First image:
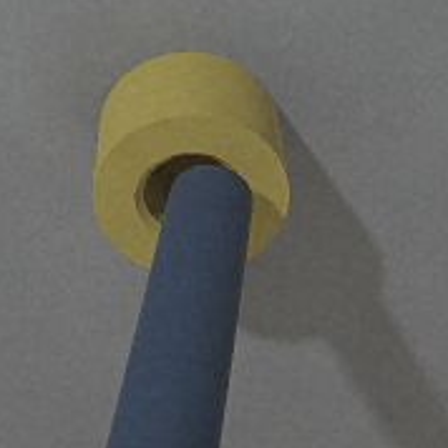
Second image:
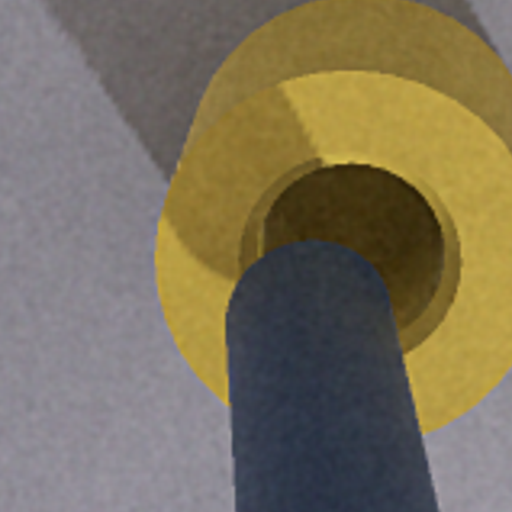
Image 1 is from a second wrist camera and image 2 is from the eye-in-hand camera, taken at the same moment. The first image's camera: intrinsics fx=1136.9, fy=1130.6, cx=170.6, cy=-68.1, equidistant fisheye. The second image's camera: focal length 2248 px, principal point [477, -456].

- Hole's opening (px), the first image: [191, 199]
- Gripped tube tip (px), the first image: [211, 199]
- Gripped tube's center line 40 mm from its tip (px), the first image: [165, 438]
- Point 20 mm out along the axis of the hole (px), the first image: [193, 300]
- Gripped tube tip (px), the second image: [308, 321]
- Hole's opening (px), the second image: [350, 261]
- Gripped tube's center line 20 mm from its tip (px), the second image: [332, 480]
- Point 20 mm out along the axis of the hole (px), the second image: [329, 410]
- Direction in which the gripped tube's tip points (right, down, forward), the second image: [-0.14, -0.08, 0.99]
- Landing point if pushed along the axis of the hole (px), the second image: [313, 297]
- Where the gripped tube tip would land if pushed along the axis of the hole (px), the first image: [210, 183]
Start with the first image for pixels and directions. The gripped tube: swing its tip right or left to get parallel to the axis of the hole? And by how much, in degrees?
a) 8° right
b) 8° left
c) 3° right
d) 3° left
b
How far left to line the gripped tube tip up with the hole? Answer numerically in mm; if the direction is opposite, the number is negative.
2.5
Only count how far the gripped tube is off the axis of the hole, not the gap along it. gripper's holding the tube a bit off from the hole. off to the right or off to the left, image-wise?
to the right
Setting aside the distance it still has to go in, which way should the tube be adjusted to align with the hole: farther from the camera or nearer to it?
Farther
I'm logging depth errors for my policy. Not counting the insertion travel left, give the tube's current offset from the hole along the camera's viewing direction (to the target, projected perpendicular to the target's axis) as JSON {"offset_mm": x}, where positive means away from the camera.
{"offset_mm": -2.3}
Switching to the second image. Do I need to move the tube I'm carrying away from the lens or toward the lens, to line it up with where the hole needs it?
I need to move it toward the lens.
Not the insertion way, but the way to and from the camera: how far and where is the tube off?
2.7 mm too far from the camera
